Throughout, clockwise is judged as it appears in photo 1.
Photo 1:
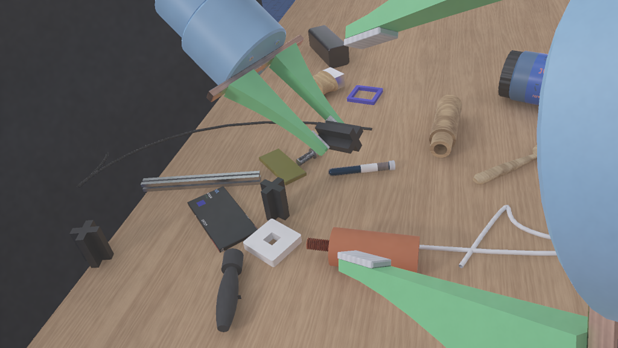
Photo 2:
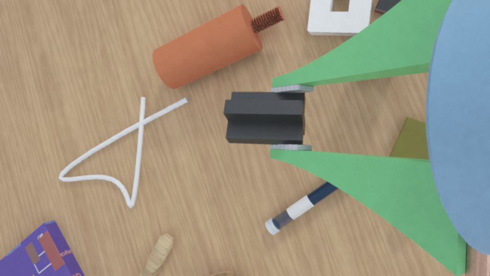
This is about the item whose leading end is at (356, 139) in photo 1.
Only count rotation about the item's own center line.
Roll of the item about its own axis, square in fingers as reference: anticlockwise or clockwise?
anticlockwise

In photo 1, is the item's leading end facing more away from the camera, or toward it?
toward

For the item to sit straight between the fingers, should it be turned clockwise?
yes
